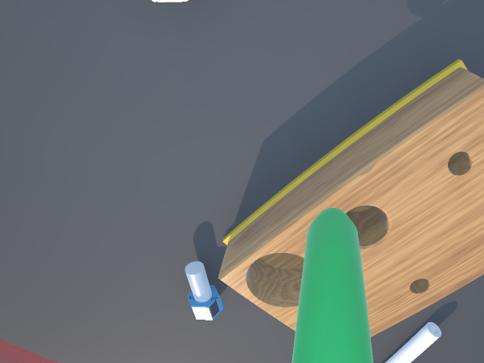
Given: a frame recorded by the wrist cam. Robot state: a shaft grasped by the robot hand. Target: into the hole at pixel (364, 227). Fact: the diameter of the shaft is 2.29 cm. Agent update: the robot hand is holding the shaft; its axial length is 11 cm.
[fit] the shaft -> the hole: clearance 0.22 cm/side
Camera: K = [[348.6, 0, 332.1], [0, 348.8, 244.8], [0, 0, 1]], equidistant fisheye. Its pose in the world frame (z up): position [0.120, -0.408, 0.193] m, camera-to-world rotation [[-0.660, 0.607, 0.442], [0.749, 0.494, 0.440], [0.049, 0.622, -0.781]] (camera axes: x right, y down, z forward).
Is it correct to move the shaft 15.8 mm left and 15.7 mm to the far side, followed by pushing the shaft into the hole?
Not yet. That move goes the wrong way. Tilt the shaft's rear end 7.9° to the far side, pivoting on its tip. Move the shaft 15.8 mm right and 15.7 mm to the far side. Then push it straight in.
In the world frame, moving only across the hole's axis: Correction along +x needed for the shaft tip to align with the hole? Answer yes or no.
no
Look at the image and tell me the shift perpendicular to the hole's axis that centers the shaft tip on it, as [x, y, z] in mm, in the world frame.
[-2.1, 22.2, 0.0]
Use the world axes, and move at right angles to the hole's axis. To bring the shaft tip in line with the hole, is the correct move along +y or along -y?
+y
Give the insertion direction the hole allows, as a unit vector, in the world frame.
[0.00, 0.00, -1.00]
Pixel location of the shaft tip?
(332, 222)
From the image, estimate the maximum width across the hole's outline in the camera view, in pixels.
50 px
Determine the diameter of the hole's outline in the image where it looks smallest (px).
40 px
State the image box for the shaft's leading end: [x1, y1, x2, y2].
[316, 207, 348, 236]
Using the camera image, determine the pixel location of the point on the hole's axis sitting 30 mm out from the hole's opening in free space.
(372, 264)
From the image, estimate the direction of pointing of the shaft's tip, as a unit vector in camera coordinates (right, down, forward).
[0.00, -0.51, 0.86]
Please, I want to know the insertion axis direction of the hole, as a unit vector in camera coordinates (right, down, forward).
[-0.05, -0.62, 0.78]
